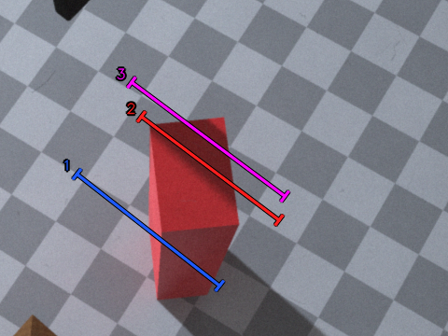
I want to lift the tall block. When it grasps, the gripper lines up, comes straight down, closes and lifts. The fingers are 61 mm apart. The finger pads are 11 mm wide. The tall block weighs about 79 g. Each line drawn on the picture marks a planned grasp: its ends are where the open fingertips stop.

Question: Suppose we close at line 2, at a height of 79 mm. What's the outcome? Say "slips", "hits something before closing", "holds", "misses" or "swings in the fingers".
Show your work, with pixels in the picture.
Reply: Open fingertips: (141, 116) and (279, 220)
Way in: clear.
The fingers overlap it by 34 mm from their tips.
They meet a corner or a slope.
That's too steep for friction to hold.
Answer: slips
